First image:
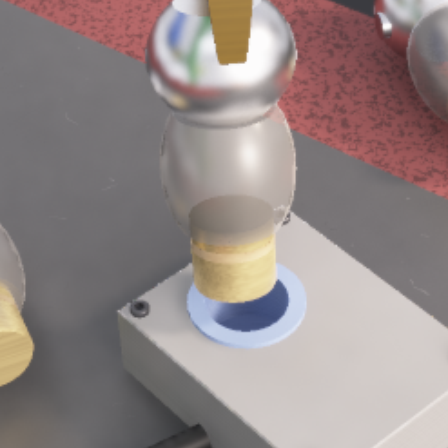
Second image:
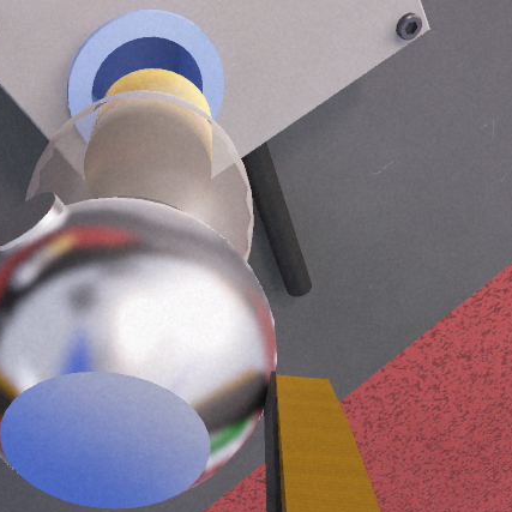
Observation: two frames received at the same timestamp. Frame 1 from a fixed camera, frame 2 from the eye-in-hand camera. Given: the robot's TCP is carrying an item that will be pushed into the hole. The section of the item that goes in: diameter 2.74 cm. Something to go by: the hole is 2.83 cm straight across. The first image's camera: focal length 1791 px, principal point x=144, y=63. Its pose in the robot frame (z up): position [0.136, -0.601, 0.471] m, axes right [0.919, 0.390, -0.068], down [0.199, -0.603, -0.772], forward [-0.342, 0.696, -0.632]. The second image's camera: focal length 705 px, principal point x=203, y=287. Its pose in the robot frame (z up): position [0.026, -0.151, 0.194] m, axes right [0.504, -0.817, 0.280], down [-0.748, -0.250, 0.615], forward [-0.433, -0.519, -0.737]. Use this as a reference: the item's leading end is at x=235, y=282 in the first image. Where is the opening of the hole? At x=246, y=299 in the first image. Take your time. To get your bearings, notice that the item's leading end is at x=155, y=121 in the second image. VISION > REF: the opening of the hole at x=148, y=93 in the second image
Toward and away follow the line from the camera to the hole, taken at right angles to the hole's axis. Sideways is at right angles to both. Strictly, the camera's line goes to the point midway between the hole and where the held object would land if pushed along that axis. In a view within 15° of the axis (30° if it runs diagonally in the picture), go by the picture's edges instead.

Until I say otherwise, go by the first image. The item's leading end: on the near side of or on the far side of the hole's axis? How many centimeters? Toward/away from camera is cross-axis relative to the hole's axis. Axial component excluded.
0.02 cm to the near side

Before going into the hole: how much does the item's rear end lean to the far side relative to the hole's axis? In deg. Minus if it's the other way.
+17

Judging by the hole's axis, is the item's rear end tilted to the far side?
yes

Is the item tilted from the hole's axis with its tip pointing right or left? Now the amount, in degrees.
1 deg right

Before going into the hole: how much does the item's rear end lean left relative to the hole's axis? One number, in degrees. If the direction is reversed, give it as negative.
+1
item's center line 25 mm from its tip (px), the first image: x=231, y=215
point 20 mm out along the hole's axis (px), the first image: x=244, y=257
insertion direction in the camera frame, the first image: [0.07, 0.77, 0.63]
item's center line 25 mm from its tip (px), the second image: x=148, y=171
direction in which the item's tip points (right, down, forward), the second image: [0.01, -0.62, 0.79]
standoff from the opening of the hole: 0.87 cm
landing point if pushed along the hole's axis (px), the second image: x=147, y=106
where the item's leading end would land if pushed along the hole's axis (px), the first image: x=236, y=300

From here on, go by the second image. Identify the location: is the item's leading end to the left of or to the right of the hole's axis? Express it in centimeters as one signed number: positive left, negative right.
+0.16
